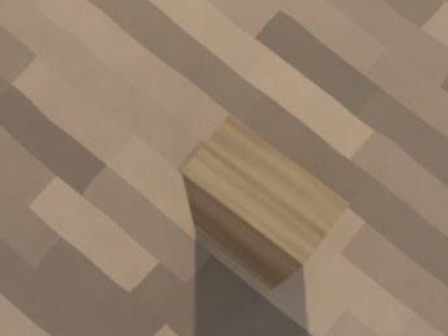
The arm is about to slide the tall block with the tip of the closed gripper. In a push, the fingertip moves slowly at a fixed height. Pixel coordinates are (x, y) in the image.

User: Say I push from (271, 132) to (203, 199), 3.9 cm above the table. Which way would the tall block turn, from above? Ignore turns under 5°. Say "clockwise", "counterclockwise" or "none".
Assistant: counterclockwise
